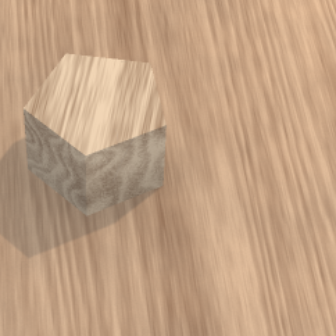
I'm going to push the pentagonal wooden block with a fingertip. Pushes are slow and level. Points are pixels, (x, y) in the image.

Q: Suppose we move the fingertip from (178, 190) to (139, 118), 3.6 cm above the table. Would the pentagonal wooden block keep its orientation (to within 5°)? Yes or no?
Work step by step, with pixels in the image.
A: In the image, it goes mostly up.
The center of mass is at (98, 131). Projected to the push's height, it's at (98, 110).
The push's line passes right of the center of mass.
Pushing up, right of the center of mass, turns it counterclockwise.
Answer: No
